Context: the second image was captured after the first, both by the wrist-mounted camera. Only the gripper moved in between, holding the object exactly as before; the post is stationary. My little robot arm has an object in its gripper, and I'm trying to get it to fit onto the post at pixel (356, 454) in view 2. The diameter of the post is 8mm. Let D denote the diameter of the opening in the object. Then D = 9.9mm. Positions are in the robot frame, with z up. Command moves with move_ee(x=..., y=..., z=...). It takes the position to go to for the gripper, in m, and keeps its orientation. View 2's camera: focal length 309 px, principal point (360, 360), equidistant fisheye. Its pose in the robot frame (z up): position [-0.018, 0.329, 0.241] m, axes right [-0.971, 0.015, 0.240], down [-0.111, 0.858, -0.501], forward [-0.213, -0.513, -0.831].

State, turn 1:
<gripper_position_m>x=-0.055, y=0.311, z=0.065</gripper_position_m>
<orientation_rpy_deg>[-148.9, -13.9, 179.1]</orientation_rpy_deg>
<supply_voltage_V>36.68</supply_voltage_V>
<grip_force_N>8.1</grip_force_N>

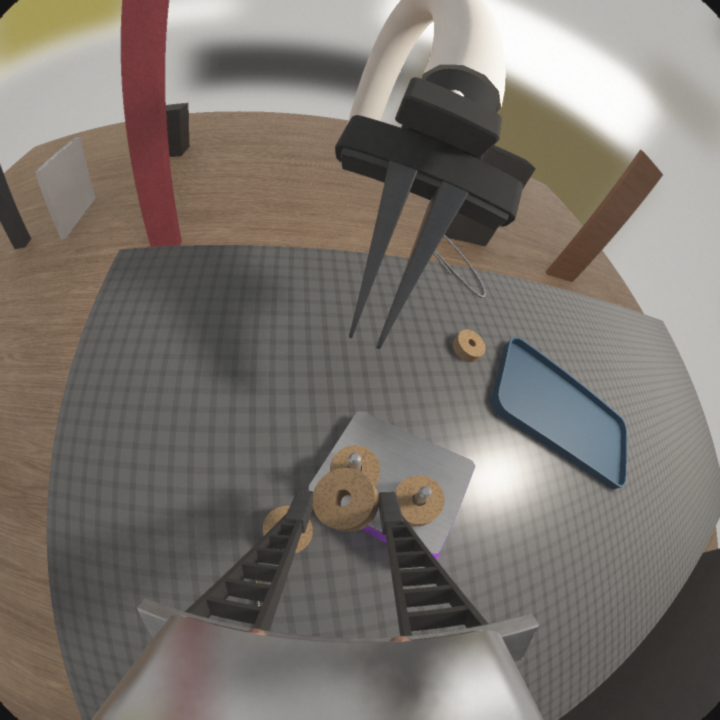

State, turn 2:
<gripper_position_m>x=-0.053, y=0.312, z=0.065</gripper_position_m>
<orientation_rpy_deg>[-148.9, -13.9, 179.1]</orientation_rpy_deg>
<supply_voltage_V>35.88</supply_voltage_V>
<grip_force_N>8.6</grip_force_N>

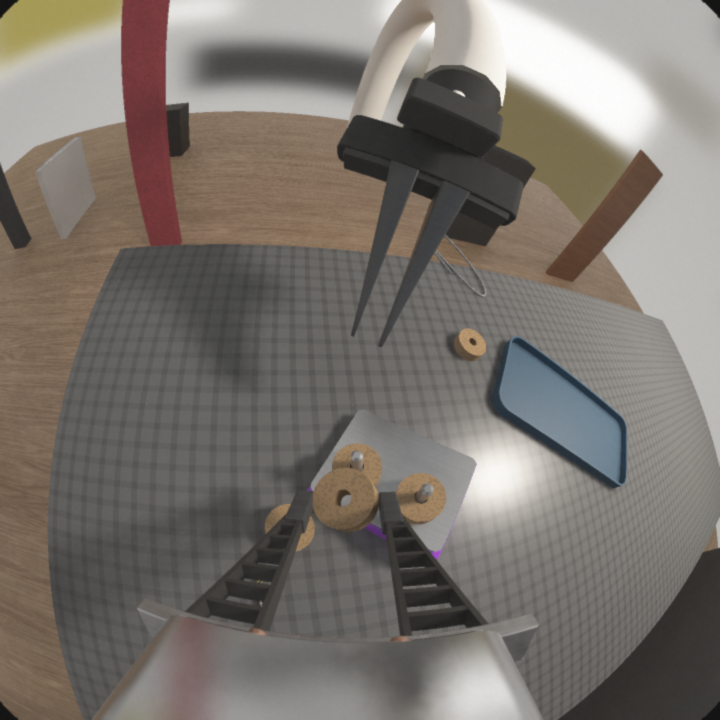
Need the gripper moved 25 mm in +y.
move_ee(x=-0.053, y=0.337, z=0.065)
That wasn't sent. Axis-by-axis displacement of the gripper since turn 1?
x=0.002, y=0.001, z=0.000
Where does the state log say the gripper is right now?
x=-0.053, y=0.312, z=0.065
